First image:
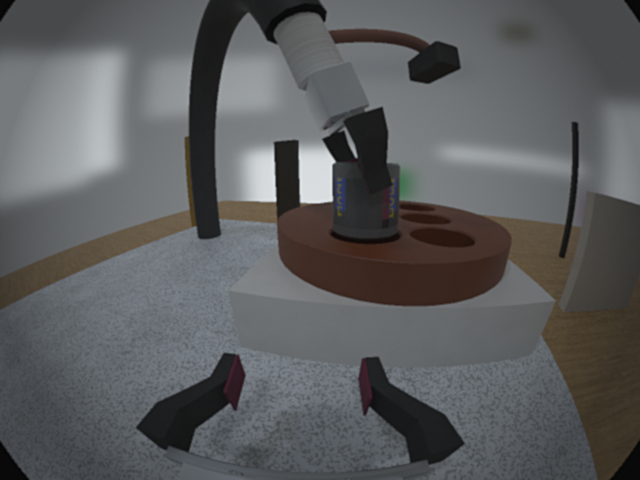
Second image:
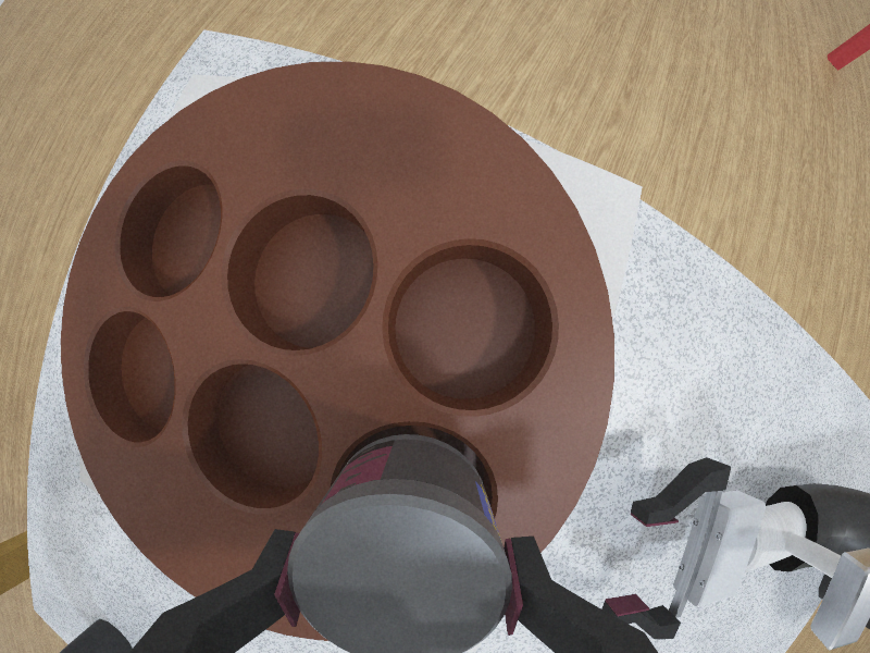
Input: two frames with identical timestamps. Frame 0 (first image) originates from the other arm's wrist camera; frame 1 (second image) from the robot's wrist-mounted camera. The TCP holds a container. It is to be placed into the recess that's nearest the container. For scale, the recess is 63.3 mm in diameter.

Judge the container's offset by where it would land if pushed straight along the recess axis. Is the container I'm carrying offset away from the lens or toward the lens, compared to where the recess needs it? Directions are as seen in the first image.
It's offset away from the lens.
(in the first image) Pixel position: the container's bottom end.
(365, 230)
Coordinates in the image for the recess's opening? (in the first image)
(365, 232)
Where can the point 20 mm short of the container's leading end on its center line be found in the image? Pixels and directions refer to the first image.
(365, 208)
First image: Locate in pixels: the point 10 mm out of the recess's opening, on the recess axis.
(366, 221)
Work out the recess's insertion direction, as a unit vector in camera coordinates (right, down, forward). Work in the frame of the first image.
[0.02, 0.96, 0.28]
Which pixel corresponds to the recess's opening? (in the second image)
(413, 502)
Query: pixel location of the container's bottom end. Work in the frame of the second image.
(410, 504)
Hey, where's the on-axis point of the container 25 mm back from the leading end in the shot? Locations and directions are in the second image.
(405, 534)
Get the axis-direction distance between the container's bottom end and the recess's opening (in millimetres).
1.5 mm
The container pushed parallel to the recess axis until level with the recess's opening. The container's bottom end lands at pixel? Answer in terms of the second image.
(410, 502)
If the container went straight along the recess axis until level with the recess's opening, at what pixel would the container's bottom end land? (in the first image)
(365, 231)
